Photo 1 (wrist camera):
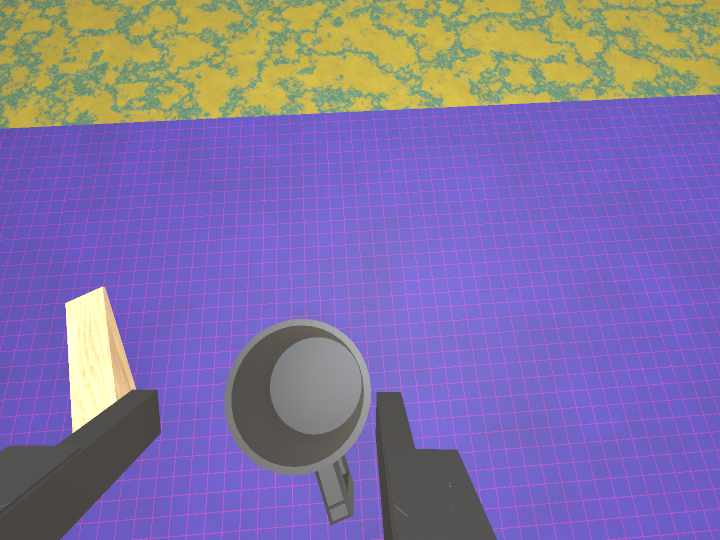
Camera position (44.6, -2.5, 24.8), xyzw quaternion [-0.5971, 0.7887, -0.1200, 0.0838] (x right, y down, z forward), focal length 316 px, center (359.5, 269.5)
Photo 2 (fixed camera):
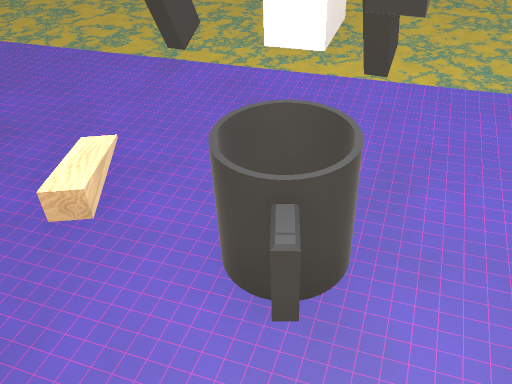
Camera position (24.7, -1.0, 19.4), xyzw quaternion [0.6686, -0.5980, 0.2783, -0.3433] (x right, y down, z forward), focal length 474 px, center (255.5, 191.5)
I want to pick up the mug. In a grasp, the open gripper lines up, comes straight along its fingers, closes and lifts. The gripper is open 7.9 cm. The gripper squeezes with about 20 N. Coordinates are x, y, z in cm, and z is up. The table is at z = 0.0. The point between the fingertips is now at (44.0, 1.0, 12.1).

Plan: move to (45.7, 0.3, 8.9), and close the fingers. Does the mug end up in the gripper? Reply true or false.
false

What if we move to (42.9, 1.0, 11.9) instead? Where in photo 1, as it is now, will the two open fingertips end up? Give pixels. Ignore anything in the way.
(167, 441) and (384, 443)

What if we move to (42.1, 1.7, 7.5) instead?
(206, 442) and (368, 444)

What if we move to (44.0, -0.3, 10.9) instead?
(210, 395) and (404, 397)

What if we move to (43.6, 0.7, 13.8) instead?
(141, 428) and (393, 430)
